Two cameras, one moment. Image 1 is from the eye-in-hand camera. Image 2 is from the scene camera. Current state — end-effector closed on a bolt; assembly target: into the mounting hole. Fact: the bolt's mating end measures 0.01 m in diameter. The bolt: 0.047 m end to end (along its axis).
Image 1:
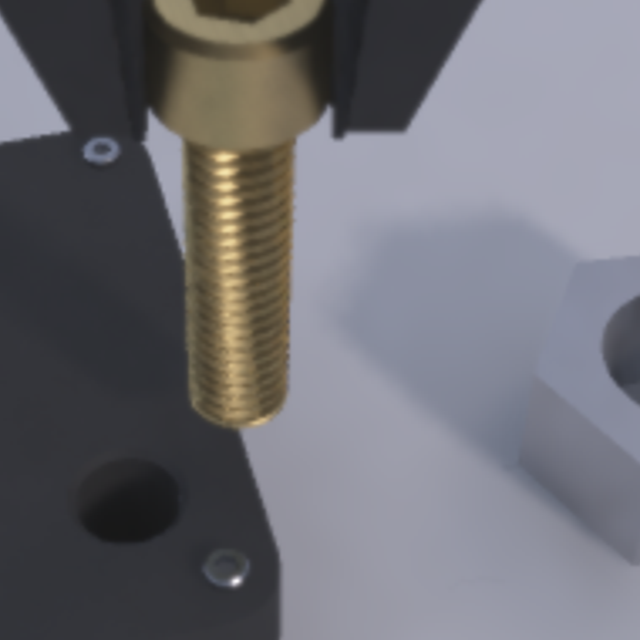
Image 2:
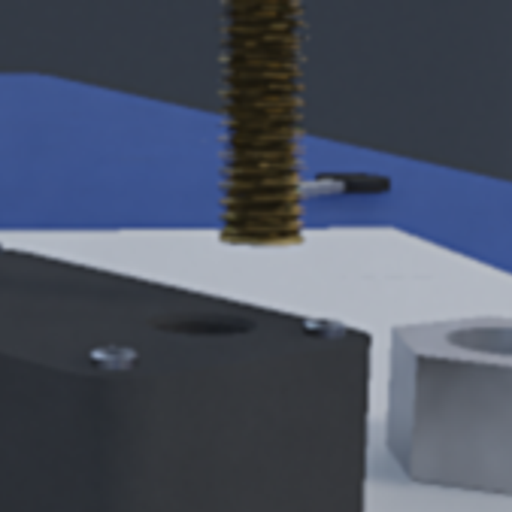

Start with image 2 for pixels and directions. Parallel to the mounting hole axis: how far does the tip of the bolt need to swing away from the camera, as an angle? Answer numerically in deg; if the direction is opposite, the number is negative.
3
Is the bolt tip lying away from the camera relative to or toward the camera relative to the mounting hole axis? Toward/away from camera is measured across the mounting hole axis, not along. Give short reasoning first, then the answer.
Image 2: tip at x=261, y=242, mounting hole at x=201, y=323
Image 1: tip at x=238, y=394, mounting hole at x=127, y=495
Let g be the gap along the axis, d the offset away from image 2's camera, and s the offset to the right in image 2
s ≈ 6.3 mm
In image 2 it looks 8.9 mm out along the axis: 0.98 g + 0.19 d = 8.9
In image 1 it looks 11.7 mm across the axis (right is positive): 0.57 d + 0.82 s = 11.7
Solving: g = 6.9 mm, d = 11.5 mm
Final answer: Away
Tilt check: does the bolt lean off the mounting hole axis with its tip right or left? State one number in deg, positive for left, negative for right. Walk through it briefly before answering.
Tip at x=261, y=242
20 mm back along its center line: x=262, y=49
If it were straight, that would be at x=266, y=50
The difference has a component of 3.8 px left
At about 9.44 px/mm, that's 3.8 / 9.44 = 0.4 mm
Its upper end leans asin(0.4 / 20) = 1° that way, so its tip points right
Final answer: -1
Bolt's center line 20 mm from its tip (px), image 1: x=238, y=243
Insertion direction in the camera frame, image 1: [0.01, 0.67, 0.74]
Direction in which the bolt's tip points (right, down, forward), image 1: [0.00, 0.72, 0.70]
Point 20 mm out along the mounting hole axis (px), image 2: x=203, y=126
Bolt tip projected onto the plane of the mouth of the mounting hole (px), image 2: x=260, y=306
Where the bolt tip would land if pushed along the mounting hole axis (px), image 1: x=239, y=438
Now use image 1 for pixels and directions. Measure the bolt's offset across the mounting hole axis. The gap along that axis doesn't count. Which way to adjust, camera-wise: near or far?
Near.
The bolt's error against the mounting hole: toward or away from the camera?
Away
